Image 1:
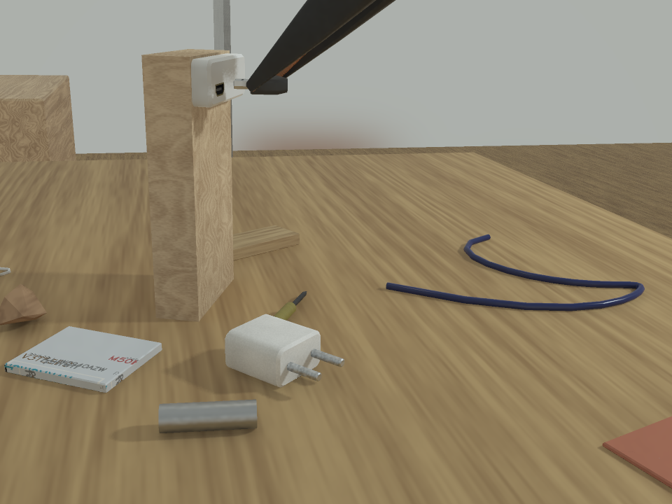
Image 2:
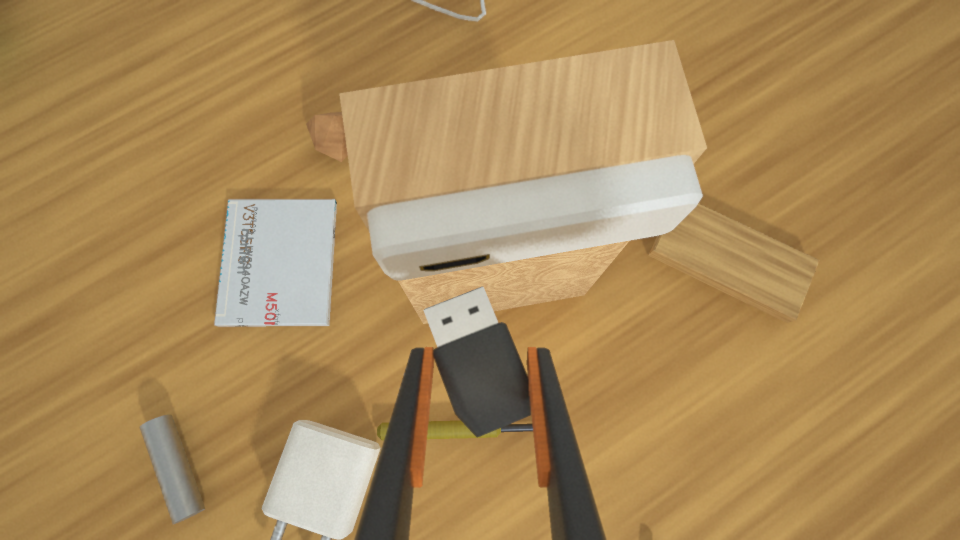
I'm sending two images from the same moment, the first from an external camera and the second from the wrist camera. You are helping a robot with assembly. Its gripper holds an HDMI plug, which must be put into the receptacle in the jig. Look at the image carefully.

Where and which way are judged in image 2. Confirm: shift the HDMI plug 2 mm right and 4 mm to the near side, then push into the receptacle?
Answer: No. That move goes the wrong way. Swing the HDMI plug's rear end 11.5° left, pivoting on its tip. Move the HDMI plug 2 mm right and 4 mm to the far side. Then guide it straight in.
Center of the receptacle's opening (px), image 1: [219, 89]
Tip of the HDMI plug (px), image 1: [234, 83]
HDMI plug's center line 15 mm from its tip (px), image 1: [261, 84]
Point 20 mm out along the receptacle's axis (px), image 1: [254, 91]
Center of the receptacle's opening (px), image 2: [455, 263]
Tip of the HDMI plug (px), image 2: [453, 299]
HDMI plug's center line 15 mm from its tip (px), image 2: [478, 363]
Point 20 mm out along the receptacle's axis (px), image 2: [470, 349]
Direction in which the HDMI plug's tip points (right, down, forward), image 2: [-0.37, -0.90, 0.23]
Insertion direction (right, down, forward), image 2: [-0.18, -0.95, 0.25]
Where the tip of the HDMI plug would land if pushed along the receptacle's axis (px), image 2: [447, 261]
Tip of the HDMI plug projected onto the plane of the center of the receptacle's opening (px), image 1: [218, 83]
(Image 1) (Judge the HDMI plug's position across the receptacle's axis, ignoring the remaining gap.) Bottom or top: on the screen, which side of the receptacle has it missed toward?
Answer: top
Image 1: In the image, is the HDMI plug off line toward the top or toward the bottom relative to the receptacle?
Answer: Toward the top
